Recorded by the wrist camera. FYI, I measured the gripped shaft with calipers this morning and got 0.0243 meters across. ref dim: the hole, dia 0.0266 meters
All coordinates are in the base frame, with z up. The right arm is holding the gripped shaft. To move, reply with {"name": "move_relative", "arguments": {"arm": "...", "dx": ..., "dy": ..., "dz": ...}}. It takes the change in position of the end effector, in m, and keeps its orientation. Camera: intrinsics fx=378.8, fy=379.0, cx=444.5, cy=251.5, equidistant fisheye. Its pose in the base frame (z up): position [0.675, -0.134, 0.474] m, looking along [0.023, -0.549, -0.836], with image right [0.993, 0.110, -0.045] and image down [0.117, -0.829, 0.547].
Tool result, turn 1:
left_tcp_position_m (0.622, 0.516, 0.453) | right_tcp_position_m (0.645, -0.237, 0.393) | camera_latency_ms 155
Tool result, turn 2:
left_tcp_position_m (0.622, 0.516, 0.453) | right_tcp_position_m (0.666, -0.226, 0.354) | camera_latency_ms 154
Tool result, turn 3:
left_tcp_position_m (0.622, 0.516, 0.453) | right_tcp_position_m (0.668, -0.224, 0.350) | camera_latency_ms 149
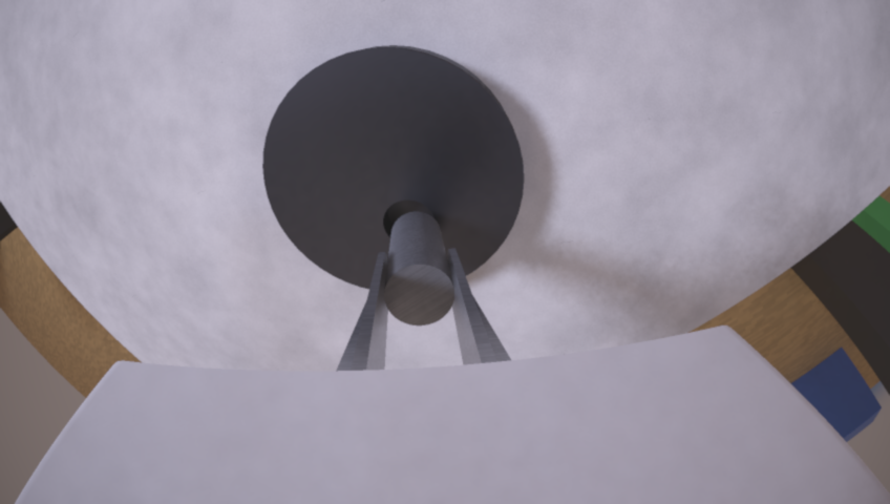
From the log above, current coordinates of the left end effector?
(0.622, 0.516, 0.453)
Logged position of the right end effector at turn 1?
(0.645, -0.237, 0.393)
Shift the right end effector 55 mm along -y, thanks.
{"name": "move_relative", "arguments": {"arm": "right", "dx": 0.000, "dy": -0.055, "dz": 0.000}}
